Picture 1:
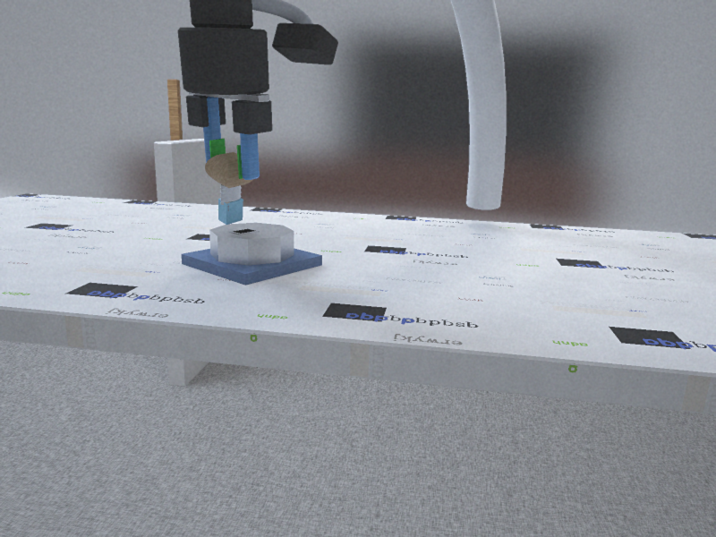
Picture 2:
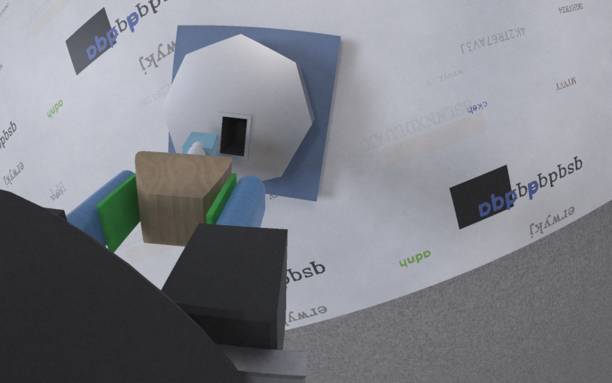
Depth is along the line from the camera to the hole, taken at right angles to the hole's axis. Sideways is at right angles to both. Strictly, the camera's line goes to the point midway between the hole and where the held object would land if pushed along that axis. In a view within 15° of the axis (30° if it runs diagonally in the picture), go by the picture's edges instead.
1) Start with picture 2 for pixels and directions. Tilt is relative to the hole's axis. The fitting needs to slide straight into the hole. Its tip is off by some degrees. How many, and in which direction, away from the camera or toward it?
7 degrees, away from the camera.

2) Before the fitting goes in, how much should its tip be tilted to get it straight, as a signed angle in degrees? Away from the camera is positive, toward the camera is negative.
-7°

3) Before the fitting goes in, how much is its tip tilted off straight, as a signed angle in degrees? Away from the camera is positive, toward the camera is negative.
+7°

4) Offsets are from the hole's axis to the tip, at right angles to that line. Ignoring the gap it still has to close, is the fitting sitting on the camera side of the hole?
No

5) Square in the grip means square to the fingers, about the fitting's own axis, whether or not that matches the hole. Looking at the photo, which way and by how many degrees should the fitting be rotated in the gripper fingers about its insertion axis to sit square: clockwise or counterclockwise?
counterclockwise, 6°

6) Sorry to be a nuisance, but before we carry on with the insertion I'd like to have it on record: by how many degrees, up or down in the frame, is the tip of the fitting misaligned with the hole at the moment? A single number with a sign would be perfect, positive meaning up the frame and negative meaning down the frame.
+14°

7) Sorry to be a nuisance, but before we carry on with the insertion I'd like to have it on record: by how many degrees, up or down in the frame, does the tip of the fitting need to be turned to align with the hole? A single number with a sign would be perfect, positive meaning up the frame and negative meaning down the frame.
-14°

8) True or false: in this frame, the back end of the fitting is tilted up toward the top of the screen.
False
